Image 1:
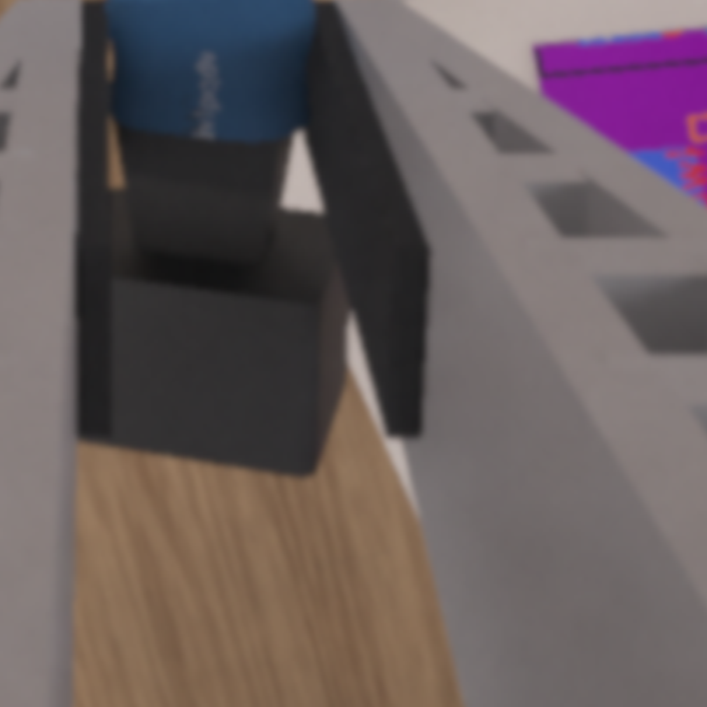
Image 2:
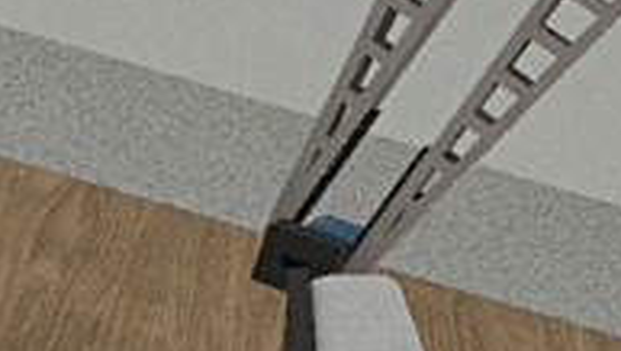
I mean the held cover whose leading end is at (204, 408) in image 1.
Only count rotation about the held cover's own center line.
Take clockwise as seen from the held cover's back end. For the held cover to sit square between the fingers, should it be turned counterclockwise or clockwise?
Counterclockwise

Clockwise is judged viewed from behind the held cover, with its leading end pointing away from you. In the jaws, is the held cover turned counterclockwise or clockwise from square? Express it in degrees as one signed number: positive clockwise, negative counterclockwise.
16

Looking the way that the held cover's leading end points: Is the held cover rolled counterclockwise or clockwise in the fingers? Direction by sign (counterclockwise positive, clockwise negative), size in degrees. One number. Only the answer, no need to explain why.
-16
